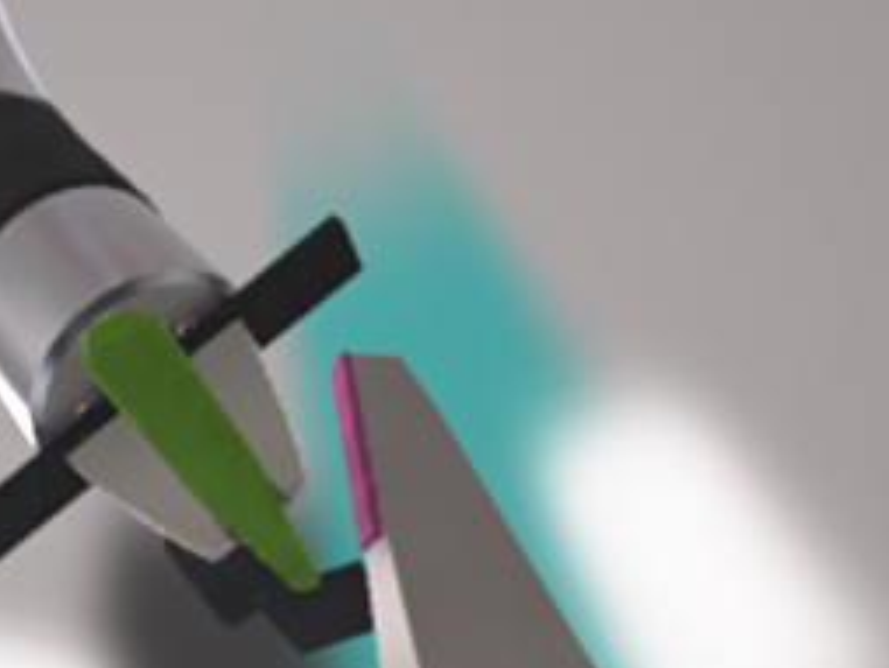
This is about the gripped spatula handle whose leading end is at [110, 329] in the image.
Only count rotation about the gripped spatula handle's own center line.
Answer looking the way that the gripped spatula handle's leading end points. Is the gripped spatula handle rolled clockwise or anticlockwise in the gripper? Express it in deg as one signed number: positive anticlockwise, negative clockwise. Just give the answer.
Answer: 20
